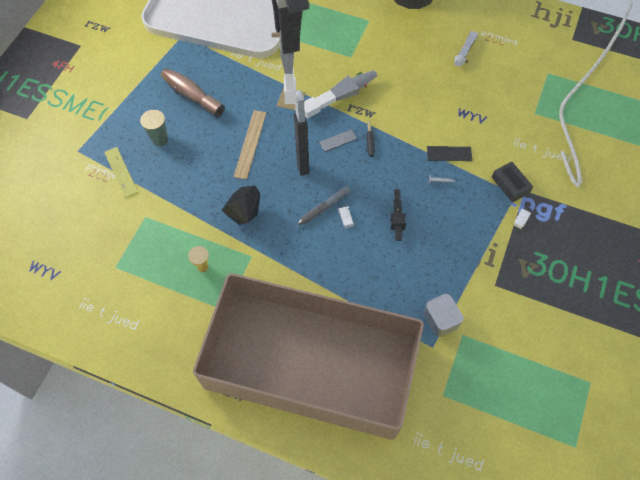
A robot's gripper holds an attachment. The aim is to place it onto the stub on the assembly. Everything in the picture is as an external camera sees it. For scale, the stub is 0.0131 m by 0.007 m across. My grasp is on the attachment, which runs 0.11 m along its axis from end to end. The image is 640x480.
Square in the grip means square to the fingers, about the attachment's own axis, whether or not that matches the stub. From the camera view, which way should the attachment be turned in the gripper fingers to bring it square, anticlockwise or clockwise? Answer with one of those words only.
anticlockwise
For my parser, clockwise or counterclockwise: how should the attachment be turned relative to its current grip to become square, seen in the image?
counterclockwise
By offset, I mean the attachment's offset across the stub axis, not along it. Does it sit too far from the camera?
No.
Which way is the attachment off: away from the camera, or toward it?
toward
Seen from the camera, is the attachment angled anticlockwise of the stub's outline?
No
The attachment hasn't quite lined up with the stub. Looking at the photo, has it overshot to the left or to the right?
It has overshot to the left.
